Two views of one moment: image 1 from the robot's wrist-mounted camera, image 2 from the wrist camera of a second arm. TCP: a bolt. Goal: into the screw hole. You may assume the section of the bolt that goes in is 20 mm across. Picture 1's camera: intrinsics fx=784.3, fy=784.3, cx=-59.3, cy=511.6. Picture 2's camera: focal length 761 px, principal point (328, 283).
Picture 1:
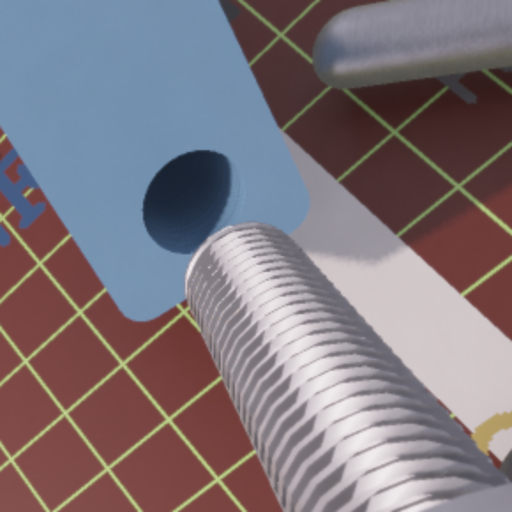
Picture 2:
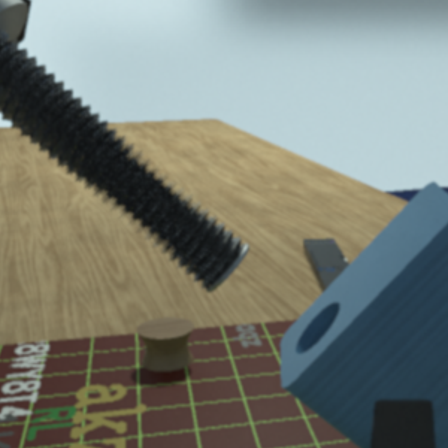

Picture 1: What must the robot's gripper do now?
Shift the bolt 1.8 mm to the left and 3.5 mm toward the top of the picture. Then slide it straight in.
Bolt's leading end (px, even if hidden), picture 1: (240, 276)
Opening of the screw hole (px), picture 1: (193, 203)
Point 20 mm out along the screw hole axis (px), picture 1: (216, 233)
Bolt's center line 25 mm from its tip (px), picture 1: (277, 334)
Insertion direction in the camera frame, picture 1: [0.04, -0.59, 0.81]
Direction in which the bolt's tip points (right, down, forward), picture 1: [0.08, -0.59, 0.80]
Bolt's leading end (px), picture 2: (229, 269)
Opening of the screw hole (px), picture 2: (317, 327)
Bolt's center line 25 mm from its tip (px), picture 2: (166, 215)
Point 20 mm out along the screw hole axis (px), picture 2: (270, 288)
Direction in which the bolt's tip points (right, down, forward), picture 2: [0.72, 0.65, 0.24]
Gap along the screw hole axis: 33.2 mm
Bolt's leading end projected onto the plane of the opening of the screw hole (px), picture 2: (309, 335)
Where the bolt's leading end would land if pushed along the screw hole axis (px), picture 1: (198, 221)
